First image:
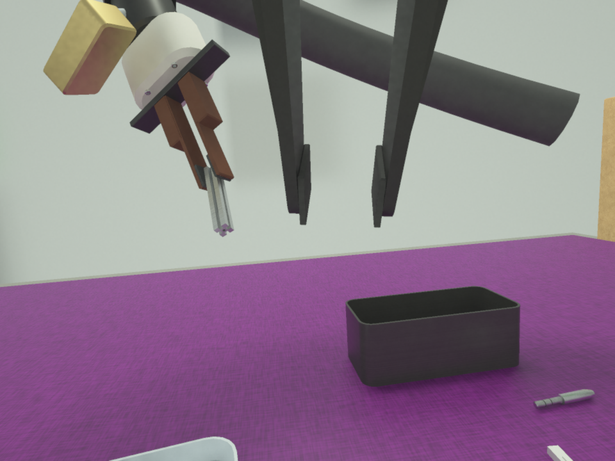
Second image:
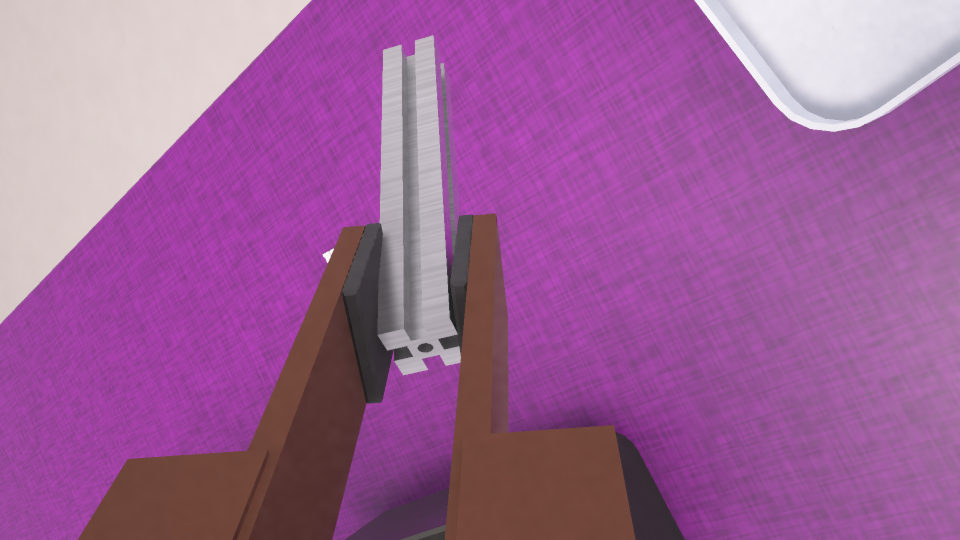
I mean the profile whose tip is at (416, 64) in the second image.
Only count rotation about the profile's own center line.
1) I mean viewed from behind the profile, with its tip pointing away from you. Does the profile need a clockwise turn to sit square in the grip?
Yes
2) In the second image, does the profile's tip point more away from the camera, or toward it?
Away
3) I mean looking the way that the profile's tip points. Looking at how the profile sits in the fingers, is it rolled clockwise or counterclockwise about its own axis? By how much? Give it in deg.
Counterclockwise, 9.1°
